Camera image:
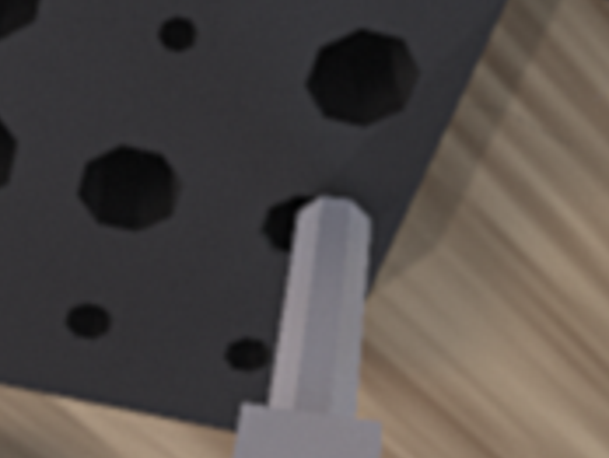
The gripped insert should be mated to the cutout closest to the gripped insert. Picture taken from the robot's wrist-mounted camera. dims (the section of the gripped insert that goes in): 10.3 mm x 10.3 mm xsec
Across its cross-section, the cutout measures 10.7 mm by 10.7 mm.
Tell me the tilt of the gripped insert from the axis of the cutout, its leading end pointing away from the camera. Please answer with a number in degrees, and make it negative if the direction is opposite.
5

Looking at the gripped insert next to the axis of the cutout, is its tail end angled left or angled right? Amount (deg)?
9° left

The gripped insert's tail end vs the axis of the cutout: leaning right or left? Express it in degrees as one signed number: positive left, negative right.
9
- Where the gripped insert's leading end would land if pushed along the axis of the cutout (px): (331, 220)

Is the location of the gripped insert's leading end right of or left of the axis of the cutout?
Right

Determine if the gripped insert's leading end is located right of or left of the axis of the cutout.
Right
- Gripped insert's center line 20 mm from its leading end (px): (324, 307)
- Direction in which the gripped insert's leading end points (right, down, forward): [0.20, -0.54, 0.82]

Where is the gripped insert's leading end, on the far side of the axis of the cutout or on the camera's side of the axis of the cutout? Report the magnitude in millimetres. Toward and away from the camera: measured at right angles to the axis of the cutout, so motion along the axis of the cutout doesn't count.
0.6 mm to the camera's side
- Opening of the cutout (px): (300, 228)
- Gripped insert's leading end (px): (333, 228)
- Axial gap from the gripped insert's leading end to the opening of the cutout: 2.1 mm
